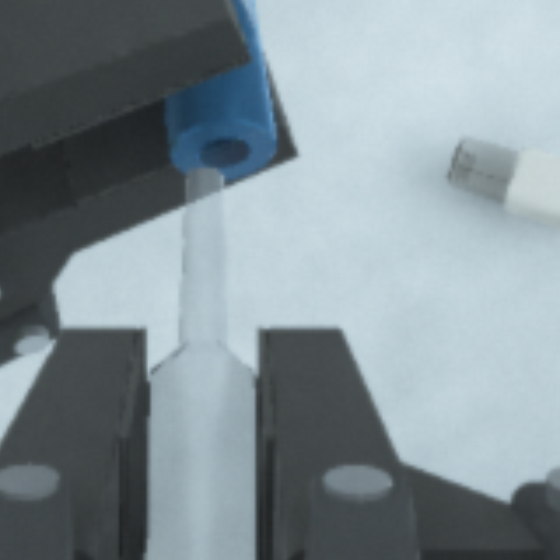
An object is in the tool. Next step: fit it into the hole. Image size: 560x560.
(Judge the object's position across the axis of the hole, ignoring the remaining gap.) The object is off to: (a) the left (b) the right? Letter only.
a
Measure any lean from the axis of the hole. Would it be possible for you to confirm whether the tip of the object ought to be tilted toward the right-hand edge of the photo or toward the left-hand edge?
It ought to be tilted toward the left-hand edge.
